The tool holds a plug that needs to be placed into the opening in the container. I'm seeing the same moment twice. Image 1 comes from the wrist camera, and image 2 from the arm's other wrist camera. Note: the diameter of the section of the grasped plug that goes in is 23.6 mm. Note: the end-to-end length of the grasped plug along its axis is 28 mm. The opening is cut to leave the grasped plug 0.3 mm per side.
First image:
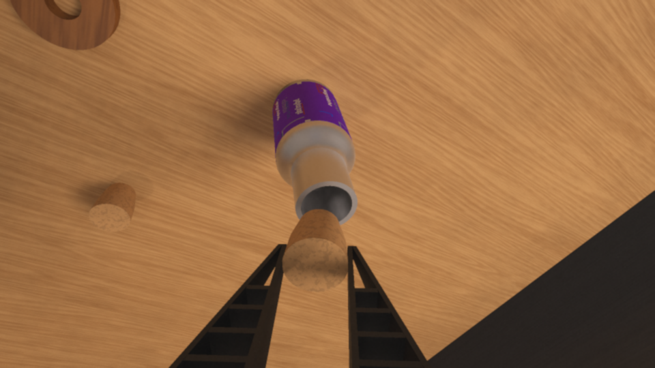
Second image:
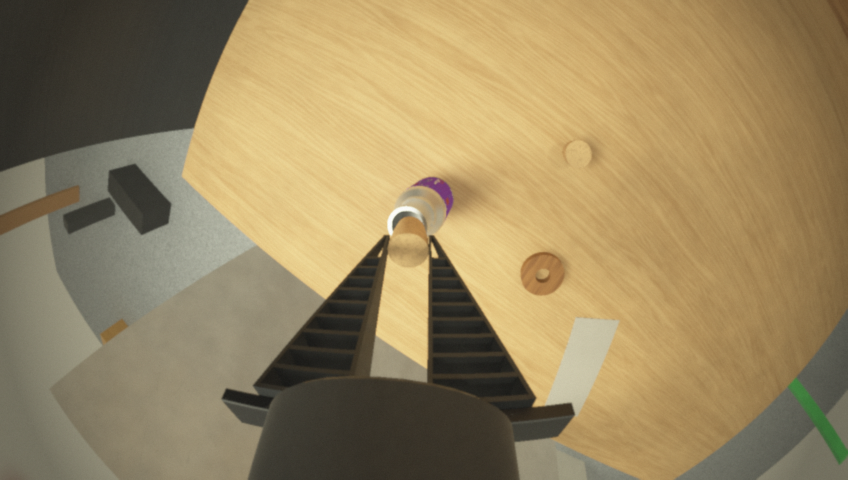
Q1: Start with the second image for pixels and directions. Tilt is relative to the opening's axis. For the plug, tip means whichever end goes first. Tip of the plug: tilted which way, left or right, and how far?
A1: 10° to the left
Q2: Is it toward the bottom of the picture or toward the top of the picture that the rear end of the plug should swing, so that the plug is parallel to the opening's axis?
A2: Up
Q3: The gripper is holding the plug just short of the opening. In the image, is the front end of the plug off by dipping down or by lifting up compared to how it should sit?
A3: up
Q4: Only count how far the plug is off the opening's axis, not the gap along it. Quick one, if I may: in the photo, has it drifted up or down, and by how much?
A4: Up, 2.2 mm
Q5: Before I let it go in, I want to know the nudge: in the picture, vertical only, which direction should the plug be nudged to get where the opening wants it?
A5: Down
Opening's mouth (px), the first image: (326, 206)
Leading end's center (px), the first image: (319, 227)
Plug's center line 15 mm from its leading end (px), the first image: (317, 246)
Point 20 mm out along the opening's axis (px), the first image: (333, 237)
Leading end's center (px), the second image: (410, 228)
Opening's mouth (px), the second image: (407, 226)
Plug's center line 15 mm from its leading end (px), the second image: (409, 240)
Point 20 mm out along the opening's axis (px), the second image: (399, 235)
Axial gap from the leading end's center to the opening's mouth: 10.9 mm
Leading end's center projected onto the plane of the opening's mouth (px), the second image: (414, 224)
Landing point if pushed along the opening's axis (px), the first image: (316, 211)
